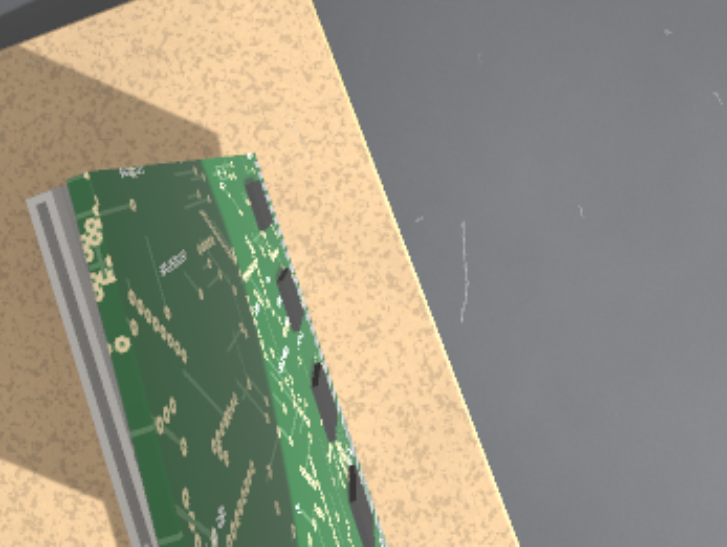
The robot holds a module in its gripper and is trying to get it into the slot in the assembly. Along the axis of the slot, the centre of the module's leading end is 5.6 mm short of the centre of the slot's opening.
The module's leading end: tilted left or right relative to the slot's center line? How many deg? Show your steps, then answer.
Leading end at (339, 417)
20 mm back along its center line: (336, 496)
If it were straight, that would be at (351, 514)
The difference has a component of 18.0 px left
At about 8.15 px/mm, that's 18.0 / 8.15 = 2.2 mm
Its rear end leans asin(2.2 / 20) = 6° that way, so its leading end points right
So: Right, 6°
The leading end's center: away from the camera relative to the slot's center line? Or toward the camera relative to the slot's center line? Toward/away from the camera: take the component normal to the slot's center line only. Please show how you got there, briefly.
Leading end at (339, 417), slot at (115, 445)
Gap along the axis ≈ 5.6 mm
Pushed straight in, it lands at (337, 398)
Its miss has a component of 108.3 px toward the camera
Scale that way ≈ 5.94 px/mm
Offset = 108.3 / 5.94 = 18.2 mm
So: Toward
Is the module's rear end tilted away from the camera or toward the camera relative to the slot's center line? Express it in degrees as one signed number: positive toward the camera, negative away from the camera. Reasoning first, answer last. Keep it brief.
Leading end at (339, 417)
20 mm back along its center line: (336, 496)
If it were straight, that would be at (351, 514)
The difference has a component of 12.3 px toward the camera
At about 8.29 px/mm, that's 12.3 / 8.29 = 1.5 mm
Its rear end leans asin(1.5 / 20) = 4° that way, so its leading end points away from the camera
So: 4
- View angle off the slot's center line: 36°
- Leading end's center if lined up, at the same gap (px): (104, 468)
